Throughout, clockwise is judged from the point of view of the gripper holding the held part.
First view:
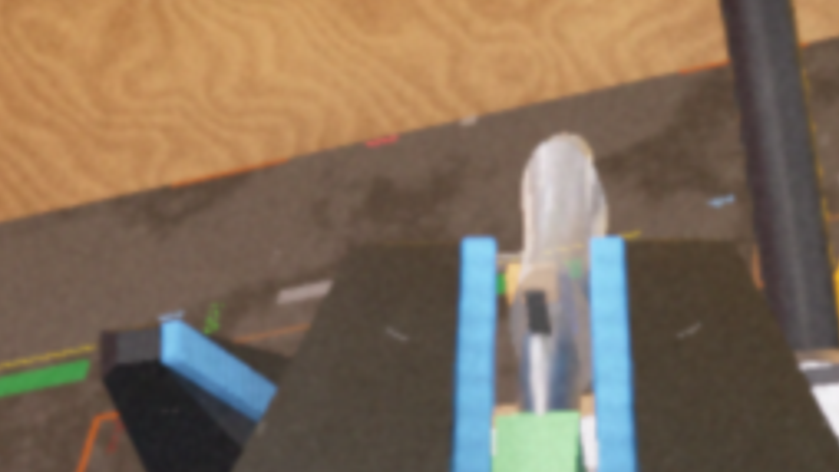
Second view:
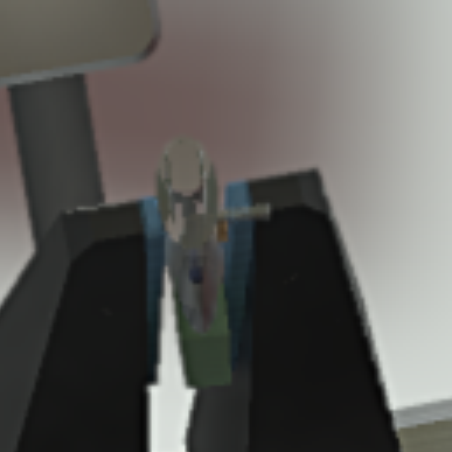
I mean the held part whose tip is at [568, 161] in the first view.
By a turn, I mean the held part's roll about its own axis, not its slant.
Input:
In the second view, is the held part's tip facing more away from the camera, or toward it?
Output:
toward
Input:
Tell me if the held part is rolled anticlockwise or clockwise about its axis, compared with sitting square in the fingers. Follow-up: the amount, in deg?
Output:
anticlockwise, 6°
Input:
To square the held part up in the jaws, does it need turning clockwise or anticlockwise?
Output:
clockwise
